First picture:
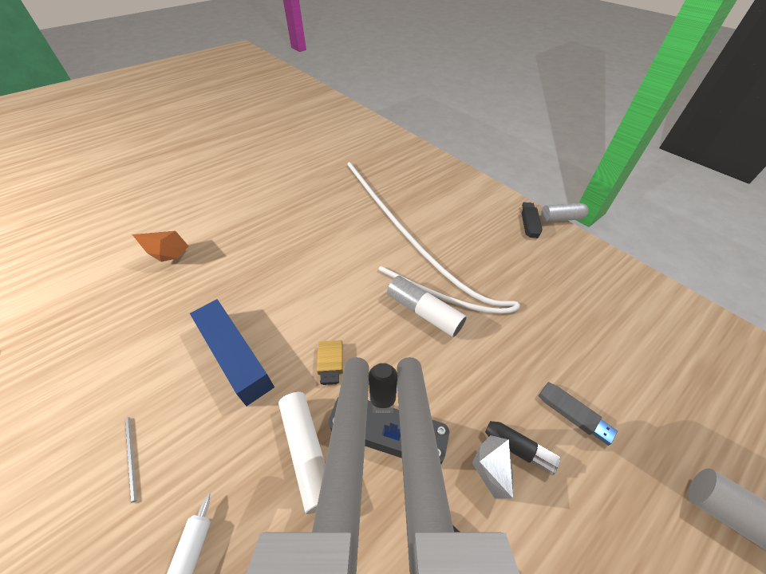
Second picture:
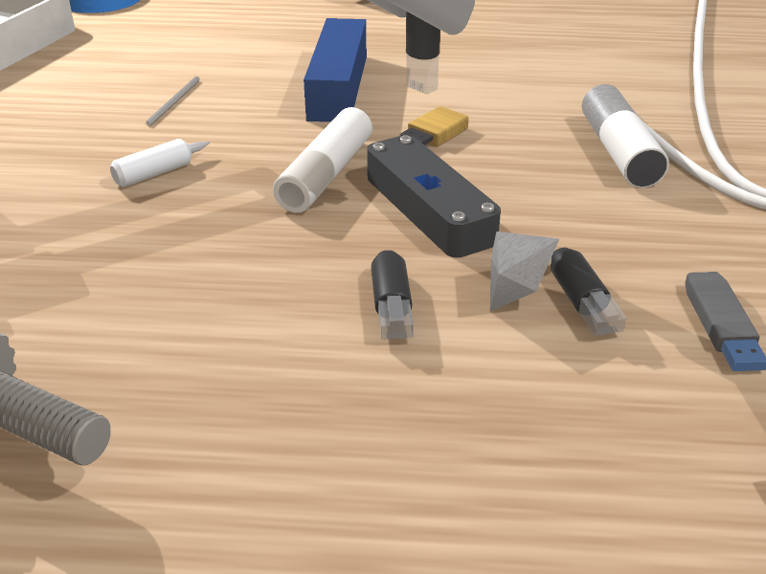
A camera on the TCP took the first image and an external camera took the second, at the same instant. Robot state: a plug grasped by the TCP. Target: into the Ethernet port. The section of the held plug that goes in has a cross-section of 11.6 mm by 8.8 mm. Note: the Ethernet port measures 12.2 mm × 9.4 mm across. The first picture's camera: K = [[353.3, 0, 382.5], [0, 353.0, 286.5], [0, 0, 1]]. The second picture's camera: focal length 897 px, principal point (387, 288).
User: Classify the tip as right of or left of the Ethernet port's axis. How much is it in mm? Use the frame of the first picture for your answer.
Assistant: 6 mm left
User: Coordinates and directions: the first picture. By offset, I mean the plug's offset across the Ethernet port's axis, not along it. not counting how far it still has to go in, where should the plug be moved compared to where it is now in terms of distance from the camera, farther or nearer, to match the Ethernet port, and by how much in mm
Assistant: nearer, 1 mm
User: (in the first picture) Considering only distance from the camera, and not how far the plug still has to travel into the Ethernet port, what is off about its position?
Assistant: It is too far from the camera
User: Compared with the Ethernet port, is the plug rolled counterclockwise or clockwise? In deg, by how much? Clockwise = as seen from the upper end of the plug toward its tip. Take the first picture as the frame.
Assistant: 17° counterclockwise
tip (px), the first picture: (382, 407)
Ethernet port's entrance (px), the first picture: (391, 432)
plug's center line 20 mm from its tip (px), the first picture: (382, 393)
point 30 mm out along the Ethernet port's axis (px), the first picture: (392, 416)
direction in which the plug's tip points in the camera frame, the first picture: [0.00, 0.63, 0.77]
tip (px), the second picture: (421, 88)
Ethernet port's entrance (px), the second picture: (427, 181)
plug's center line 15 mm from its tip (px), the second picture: (422, 53)
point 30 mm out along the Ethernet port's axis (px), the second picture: (429, 119)
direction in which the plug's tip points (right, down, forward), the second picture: [0.00, 0.80, 0.60]
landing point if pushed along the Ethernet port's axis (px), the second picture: (419, 176)
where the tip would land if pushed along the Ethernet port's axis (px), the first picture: (382, 430)
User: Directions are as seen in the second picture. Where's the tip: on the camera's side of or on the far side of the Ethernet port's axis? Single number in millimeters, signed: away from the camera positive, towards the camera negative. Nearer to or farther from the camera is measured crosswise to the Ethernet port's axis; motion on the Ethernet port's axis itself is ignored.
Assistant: 5
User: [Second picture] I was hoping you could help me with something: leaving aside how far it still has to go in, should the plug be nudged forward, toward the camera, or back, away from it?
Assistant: forward
